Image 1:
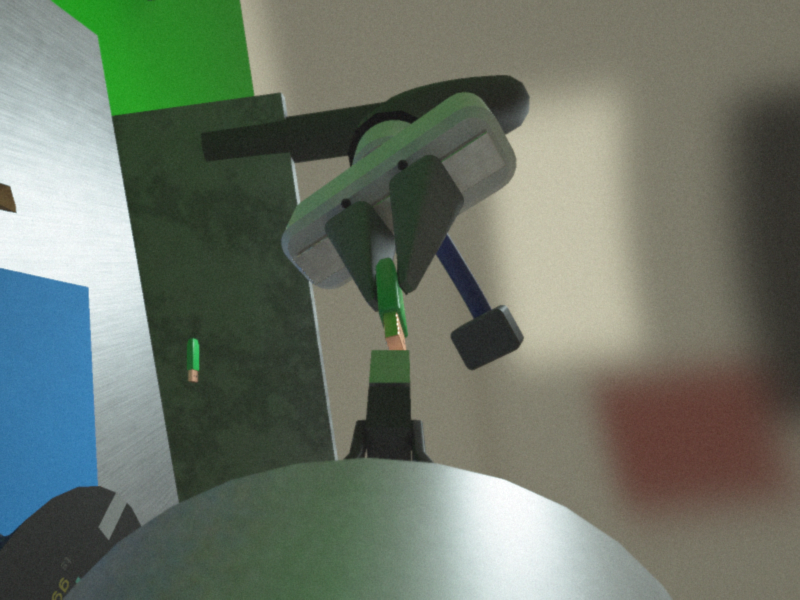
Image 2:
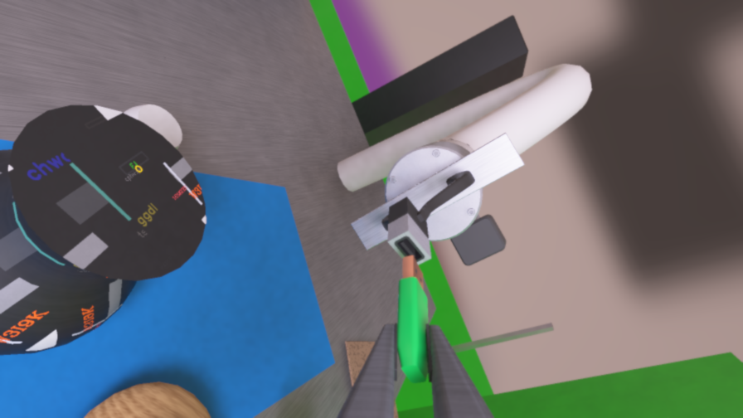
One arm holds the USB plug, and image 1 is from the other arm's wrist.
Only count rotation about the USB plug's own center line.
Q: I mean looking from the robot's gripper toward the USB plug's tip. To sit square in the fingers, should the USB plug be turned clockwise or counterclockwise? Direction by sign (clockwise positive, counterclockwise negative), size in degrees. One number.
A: 21
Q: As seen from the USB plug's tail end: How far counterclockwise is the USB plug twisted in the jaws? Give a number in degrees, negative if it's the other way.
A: 21
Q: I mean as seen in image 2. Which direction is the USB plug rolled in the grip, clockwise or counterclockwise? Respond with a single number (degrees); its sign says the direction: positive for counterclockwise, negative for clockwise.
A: 21
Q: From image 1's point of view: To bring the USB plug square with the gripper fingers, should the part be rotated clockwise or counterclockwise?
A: counterclockwise
